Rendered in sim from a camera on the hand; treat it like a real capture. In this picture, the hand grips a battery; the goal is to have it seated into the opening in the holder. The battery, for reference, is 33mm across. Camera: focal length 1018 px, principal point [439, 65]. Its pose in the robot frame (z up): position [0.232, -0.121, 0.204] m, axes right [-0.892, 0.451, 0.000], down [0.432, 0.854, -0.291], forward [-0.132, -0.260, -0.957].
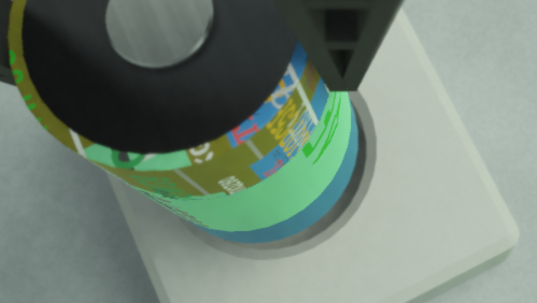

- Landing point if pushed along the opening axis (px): [271, 160]
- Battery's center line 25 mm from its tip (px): [227, 104]
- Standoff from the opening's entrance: 14 mm

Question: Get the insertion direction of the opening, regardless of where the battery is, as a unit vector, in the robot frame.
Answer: [0.00, 0.00, -1.00]

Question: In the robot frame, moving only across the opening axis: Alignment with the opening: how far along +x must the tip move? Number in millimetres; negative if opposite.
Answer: 0
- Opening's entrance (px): [268, 150]

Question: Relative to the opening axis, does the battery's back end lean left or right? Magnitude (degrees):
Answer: 0°

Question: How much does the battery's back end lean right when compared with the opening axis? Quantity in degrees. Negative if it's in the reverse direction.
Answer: 0
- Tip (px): [258, 142]

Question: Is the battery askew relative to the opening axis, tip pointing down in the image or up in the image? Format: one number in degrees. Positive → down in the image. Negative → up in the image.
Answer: 0
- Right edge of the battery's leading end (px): [358, 142]
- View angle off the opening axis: 15°

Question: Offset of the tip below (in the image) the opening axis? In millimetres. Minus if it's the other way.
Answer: +2
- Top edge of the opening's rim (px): [272, 57]
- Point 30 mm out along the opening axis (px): [236, 107]
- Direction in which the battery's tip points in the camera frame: [0.00, 0.29, 0.96]
